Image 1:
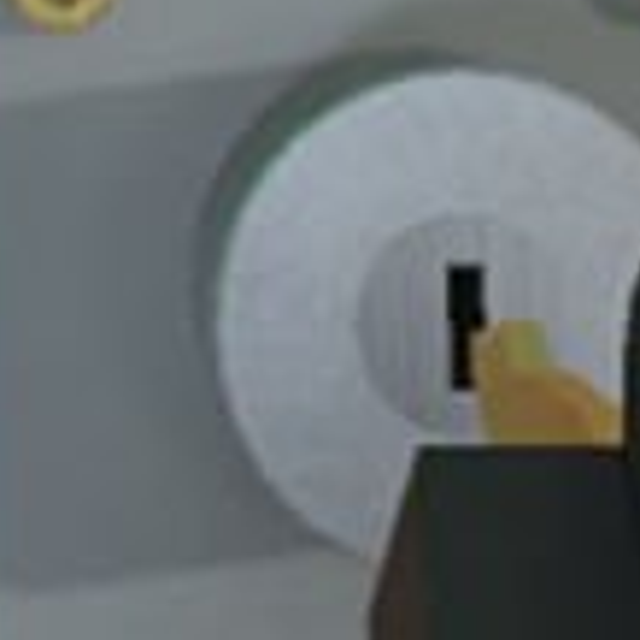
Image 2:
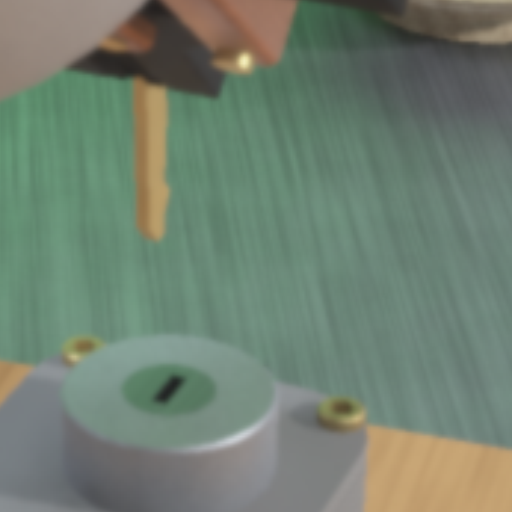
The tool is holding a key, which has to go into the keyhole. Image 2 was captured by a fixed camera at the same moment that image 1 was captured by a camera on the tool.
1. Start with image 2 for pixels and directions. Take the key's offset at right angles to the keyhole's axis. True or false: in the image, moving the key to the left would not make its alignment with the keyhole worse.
False

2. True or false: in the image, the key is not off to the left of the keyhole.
False

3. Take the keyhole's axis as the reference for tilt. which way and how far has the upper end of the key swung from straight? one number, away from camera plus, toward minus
-2°

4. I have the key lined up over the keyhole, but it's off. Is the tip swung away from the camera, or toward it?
Away from the camera.

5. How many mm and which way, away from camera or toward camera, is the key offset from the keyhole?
4.2 mm away from the camera.
